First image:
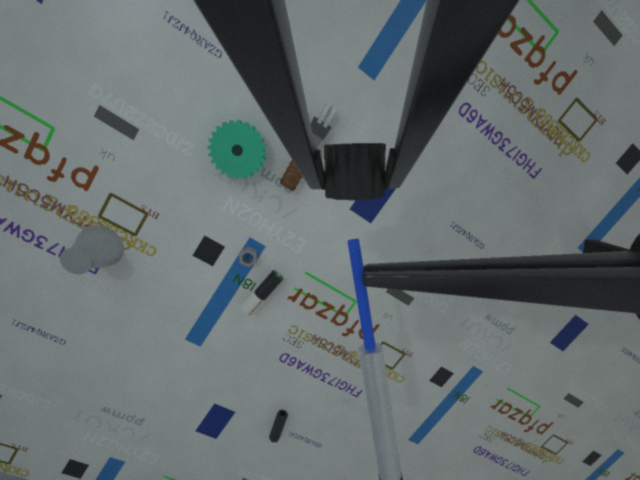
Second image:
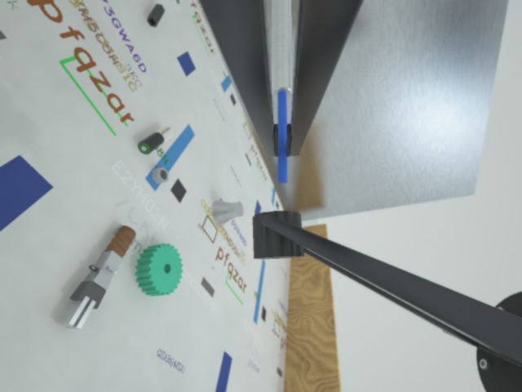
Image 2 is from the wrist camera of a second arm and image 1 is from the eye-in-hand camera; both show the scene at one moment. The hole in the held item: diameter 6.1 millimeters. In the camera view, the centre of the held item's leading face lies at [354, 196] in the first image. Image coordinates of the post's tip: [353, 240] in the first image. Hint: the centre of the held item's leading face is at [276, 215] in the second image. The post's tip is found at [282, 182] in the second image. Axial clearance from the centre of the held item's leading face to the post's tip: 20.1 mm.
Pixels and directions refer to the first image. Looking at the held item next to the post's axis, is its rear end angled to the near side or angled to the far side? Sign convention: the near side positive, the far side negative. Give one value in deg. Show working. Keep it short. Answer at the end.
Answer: If it were straight, the held item would be seen about 87° from end-on
It's seen about 83° from end-on
Its rear end leans 87 - 83 = 4° to the near side, so its leading end points to the far side
Final answer: 4
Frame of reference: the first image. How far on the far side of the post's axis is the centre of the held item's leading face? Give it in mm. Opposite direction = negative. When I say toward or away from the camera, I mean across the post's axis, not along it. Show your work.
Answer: The first image: leading end at [354, 196], post at [353, 240]
The second image: leading end at [276, 215], post at [282, 182]
Let g be the gap along the axis, d the offset away from the first image's camera, and s the offset to the right in the first image
s ≈ 3.7 mm
In the first image it looks 20.4 mm out along the axis: 0.98 g + 0.19 d = 20.4
In the second image it looks -3.7 mm across the axis (right is positive): -1.0 d - 0.08 s = -3.7
Solving: g = 20.2 mm, d = 3.4 mm
Final answer: 3.4
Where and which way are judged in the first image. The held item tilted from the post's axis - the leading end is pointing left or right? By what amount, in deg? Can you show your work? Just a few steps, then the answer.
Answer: Leading end at [354, 196]
20 mm back along its center line: [354, 152]
If it were straight, that would be at [347, 153]
The difference has a component of 6.8 px right
At about 2.19 px/mm, that's 6.8 / 2.19 = 3.1 mm
Its rear end leans asin(3.1 / 20) = 9° that way, so its leading end points left
Final answer: 9° left
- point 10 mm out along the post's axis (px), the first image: [349, 219]
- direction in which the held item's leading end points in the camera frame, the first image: [0.02, 0.97, 0.26]
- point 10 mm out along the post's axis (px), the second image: [282, 198]
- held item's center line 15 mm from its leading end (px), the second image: [278, 241]
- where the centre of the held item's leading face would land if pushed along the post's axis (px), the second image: [276, 181]
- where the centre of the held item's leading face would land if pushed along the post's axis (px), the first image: [360, 237]
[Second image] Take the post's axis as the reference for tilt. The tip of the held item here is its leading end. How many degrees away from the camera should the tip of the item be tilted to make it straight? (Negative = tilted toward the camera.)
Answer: -9°
